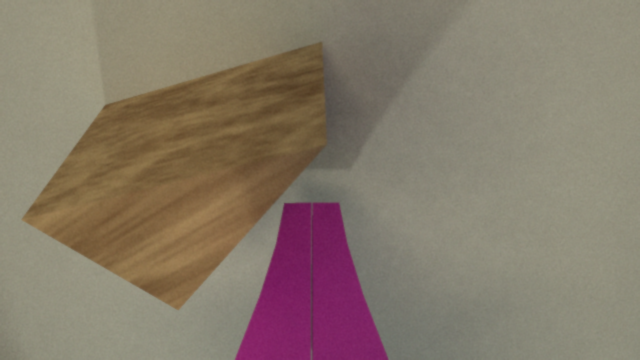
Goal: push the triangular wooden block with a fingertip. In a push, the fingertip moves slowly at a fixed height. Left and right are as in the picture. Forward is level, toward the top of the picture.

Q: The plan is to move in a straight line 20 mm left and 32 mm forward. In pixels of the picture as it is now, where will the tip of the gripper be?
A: (202, 109)

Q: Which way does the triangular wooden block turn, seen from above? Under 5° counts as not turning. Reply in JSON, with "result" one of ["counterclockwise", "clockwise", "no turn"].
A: {"result": "counterclockwise"}
